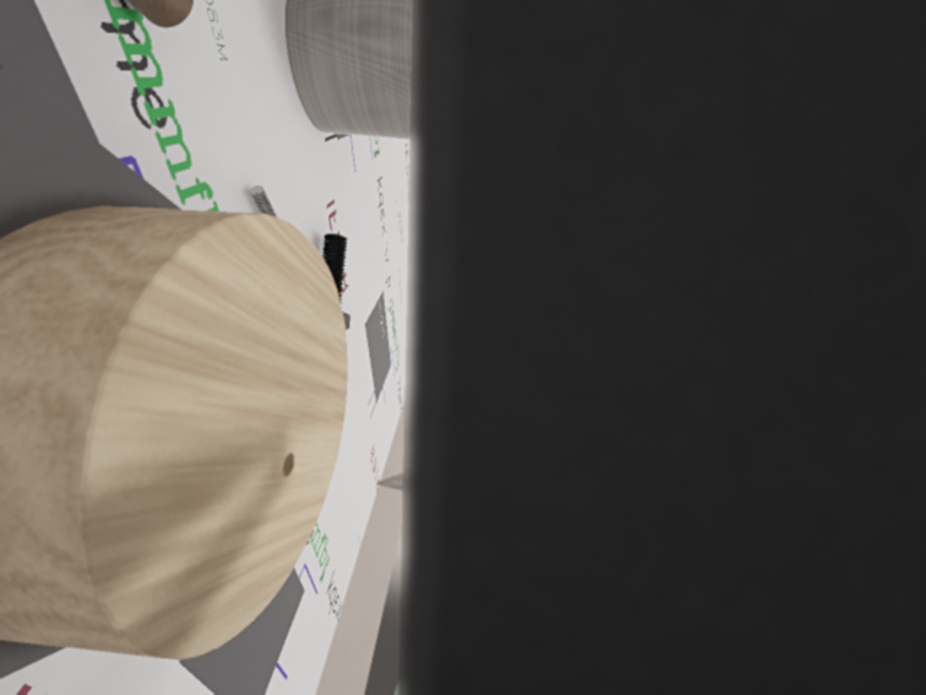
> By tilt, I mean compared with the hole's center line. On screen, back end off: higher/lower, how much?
Higher, 8.1°
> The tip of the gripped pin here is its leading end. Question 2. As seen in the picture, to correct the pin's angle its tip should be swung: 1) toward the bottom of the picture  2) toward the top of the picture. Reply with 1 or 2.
2
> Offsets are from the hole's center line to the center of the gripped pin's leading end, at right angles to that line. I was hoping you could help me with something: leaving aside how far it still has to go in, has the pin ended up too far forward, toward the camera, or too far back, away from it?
forward
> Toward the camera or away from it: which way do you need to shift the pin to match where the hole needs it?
Away
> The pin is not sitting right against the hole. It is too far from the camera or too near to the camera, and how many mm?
Too near to the camera, by 3.2 mm.
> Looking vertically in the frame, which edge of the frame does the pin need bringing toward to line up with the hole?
The top edge
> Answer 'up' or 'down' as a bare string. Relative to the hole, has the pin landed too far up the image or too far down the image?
down
